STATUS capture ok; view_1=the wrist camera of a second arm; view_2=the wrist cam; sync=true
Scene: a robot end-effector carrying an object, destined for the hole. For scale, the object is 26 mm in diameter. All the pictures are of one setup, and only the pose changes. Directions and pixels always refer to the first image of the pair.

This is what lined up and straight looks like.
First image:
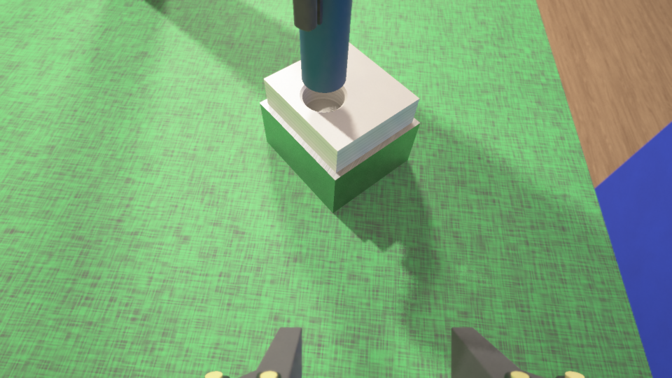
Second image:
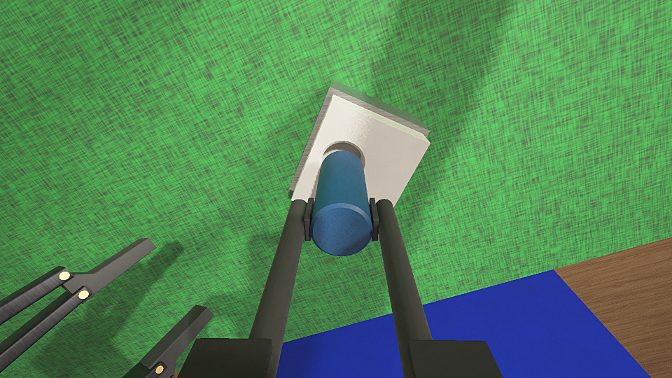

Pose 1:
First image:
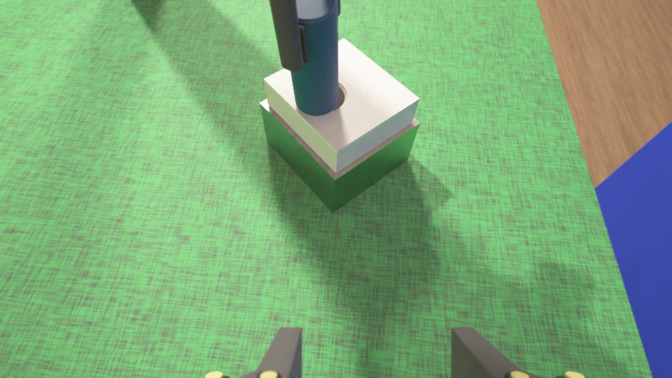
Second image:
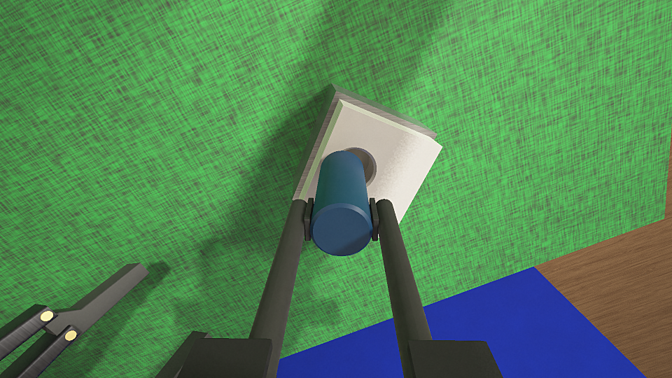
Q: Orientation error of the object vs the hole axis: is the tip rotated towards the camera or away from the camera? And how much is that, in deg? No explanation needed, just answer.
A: away, 6 degrees
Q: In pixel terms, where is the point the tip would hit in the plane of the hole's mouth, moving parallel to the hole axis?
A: (316, 101)
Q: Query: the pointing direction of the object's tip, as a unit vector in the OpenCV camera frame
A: [0.01, 0.44, 0.90]

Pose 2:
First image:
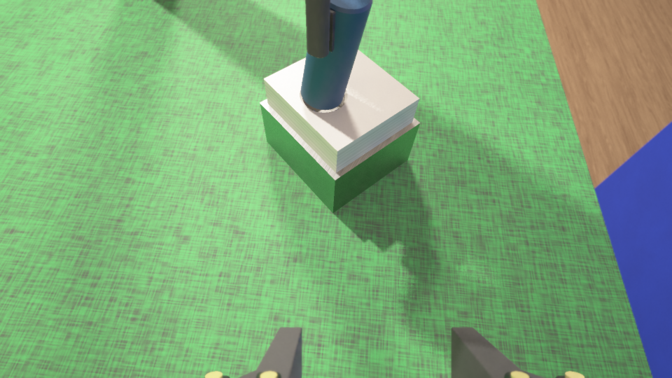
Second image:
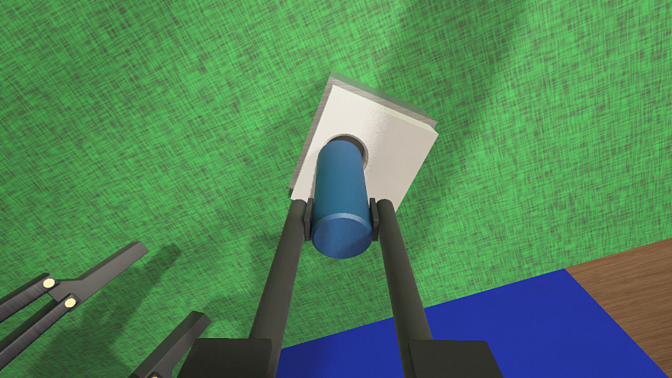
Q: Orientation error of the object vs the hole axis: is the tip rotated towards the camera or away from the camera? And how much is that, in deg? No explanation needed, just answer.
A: away, 3 degrees
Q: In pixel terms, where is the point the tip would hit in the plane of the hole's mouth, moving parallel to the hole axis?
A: (321, 97)
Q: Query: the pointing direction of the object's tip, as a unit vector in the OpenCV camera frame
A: [-0.19, 0.47, 0.86]

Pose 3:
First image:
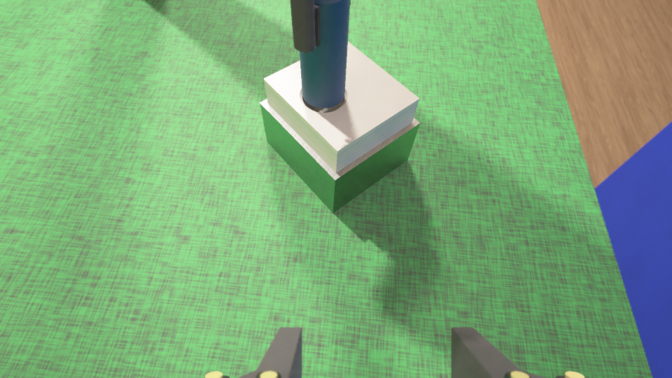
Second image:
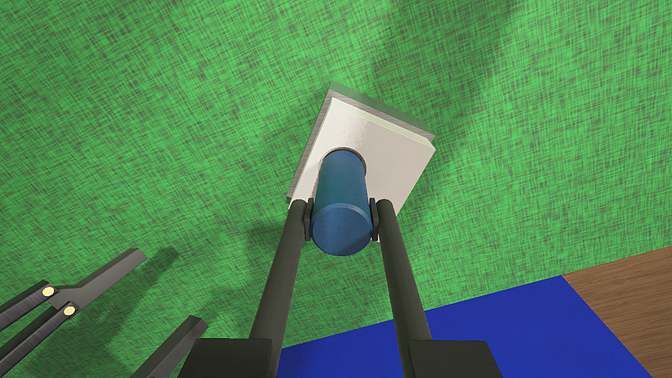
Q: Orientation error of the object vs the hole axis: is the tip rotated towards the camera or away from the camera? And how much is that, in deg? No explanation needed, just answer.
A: 0 degrees
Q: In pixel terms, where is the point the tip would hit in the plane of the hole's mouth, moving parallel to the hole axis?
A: (323, 94)
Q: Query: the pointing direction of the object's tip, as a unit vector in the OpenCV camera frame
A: [-0.02, 0.53, 0.85]

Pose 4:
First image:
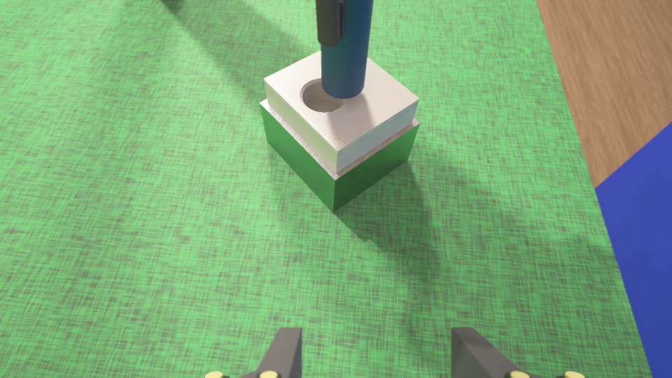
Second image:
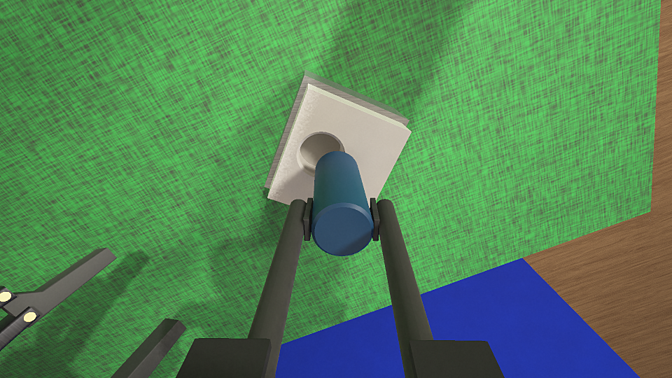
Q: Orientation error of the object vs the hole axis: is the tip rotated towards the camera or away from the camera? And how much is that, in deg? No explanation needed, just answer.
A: away, 2 degrees
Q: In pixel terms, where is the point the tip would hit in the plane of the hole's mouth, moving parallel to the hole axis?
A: (342, 90)
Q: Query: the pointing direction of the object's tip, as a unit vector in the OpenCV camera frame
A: [-0.02, 0.49, 0.87]
